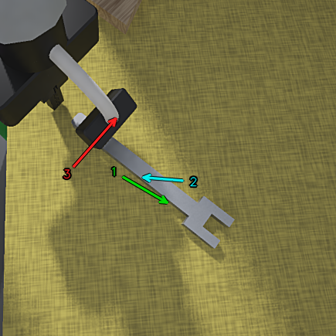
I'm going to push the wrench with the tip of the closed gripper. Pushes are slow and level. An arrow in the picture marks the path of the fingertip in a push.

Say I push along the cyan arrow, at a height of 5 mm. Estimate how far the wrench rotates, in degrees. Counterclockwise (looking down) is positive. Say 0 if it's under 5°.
0
